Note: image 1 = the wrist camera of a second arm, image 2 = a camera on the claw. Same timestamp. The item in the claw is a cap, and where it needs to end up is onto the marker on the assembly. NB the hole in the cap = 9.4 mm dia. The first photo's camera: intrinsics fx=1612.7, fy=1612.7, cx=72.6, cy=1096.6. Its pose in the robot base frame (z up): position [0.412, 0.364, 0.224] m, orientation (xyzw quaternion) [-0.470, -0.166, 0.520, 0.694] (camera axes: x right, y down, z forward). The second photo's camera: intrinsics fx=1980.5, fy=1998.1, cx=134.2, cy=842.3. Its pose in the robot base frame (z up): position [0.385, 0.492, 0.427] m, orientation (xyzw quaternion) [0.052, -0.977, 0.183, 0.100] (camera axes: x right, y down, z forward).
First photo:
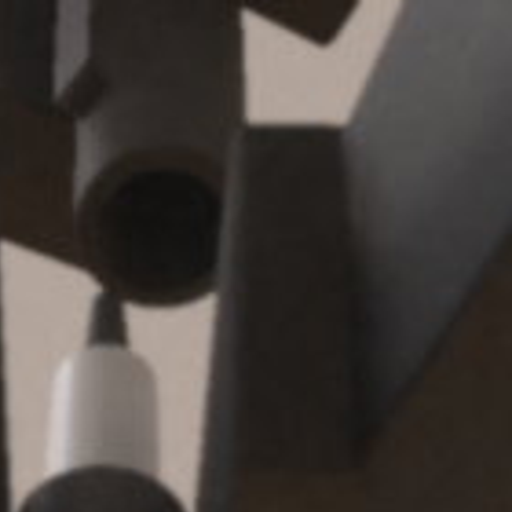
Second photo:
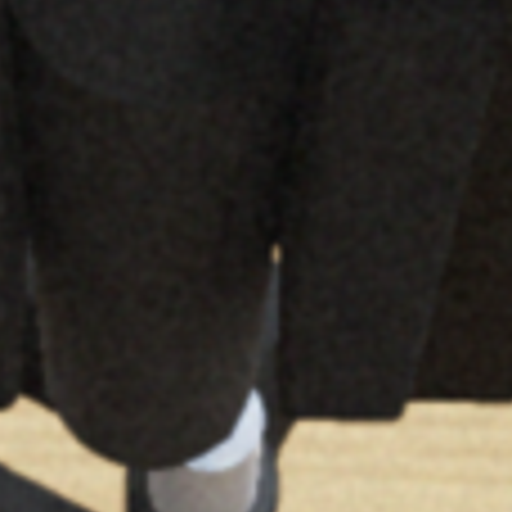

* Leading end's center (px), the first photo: (162, 233)
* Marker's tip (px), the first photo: (108, 304)
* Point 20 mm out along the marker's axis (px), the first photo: (112, 127)
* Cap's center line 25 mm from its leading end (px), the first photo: (162, 23)
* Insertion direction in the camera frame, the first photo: [-0.03, 0.89, -0.45]
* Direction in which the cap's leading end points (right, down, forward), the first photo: [-0.02, 0.89, -0.45]
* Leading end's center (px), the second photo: (149, 370)
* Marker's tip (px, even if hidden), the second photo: (214, 367)
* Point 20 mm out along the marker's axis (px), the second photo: (229, 216)
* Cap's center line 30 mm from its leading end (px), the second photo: (158, 108)
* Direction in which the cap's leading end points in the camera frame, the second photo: [0.00, 0.15, 0.99]
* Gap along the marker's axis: 4.2 mm
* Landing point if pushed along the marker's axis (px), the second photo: (149, 397)
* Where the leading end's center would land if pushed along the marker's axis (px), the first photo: (162, 273)
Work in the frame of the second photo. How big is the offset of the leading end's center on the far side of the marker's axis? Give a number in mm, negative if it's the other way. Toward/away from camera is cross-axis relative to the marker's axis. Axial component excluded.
-2.2
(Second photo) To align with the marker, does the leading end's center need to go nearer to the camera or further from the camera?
Further
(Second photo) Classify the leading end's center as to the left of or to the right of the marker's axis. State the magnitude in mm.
Left, 3.9 mm
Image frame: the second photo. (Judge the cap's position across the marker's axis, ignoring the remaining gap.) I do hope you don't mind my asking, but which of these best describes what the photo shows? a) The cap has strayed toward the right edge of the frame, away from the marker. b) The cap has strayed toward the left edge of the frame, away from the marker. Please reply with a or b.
b
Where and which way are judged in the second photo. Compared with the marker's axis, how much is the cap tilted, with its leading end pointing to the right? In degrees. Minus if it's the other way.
-0.3
